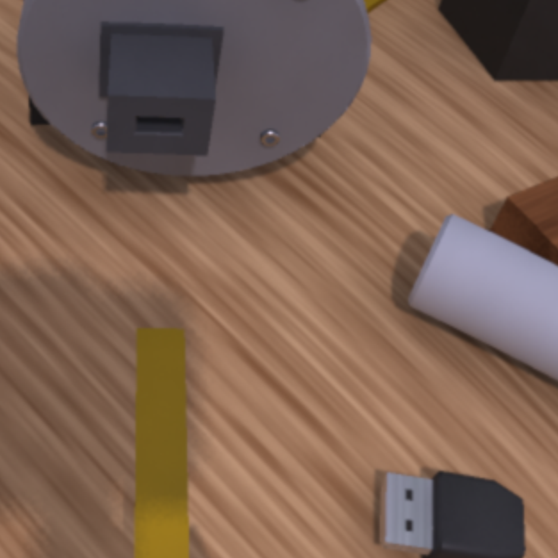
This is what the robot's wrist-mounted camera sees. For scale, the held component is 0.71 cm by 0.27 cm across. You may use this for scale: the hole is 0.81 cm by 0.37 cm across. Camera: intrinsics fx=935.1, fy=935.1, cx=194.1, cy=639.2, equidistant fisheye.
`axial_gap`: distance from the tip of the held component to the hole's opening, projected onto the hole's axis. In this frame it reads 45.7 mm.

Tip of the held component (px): (160, 333)
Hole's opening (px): (159, 126)
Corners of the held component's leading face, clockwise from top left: (136, 327), (184, 328), (183, 339), (136, 338)
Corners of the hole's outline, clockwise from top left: (136, 117), (183, 119), (181, 134), (135, 132)
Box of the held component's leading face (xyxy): [136, 327, 184, 339]
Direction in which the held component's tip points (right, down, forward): [-0.02, -0.95, 0.31]
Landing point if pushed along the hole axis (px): (159, 132)
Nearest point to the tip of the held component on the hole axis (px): (160, 327)
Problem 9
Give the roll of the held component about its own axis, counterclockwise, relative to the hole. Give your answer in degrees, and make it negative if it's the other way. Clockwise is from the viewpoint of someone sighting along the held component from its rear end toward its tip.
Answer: +2
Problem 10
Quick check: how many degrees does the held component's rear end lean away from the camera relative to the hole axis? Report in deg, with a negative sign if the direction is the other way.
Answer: -1
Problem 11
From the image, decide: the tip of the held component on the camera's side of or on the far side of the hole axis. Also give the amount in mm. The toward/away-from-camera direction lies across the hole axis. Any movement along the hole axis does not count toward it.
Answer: Far side, 1.6 mm
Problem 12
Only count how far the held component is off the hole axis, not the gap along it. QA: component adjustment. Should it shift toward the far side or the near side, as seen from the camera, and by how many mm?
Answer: Near side, 1.6 mm
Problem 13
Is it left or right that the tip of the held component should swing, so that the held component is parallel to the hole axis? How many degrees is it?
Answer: 0°
